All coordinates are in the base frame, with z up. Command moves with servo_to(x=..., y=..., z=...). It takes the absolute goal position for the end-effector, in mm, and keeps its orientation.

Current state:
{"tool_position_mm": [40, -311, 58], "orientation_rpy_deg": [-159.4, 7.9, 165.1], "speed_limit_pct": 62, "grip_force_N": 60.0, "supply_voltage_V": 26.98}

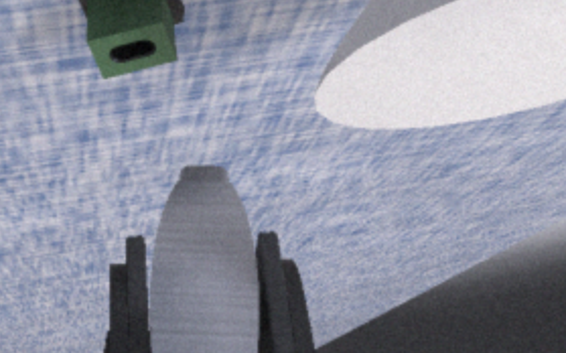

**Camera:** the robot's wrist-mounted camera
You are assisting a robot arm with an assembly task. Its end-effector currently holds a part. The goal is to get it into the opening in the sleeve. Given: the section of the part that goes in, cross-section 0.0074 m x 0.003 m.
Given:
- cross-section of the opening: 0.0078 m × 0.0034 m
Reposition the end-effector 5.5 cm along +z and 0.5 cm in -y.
servo_to(x=40, y=-316, z=113)

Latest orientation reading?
[-159.4, 7.9, 165.1]
